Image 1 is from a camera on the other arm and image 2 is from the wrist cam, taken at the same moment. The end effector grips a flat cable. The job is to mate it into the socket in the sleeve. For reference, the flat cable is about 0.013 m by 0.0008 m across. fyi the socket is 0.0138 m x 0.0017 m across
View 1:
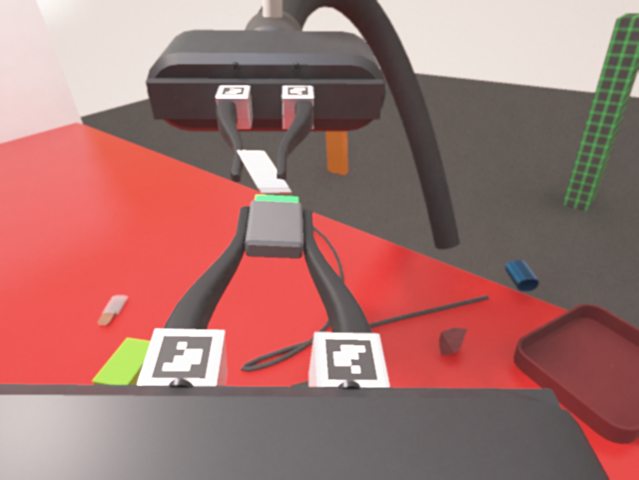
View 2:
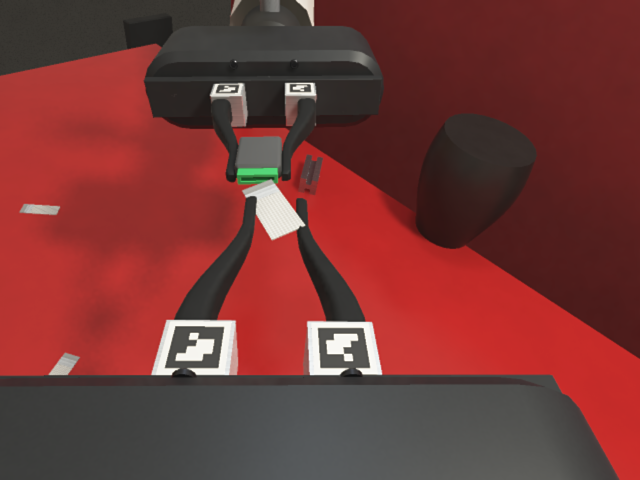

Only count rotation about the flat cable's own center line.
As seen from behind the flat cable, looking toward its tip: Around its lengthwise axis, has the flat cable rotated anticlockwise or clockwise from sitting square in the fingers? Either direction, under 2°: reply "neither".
Anticlockwise
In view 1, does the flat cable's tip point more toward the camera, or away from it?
Toward
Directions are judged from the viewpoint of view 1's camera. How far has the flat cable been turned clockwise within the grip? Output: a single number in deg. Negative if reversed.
+15
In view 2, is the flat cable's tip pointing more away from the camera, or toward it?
Away
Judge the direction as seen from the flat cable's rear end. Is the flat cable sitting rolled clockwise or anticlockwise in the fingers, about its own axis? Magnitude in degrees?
15° anticlockwise
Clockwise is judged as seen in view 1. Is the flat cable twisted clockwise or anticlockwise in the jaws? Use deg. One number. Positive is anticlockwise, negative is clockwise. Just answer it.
-15
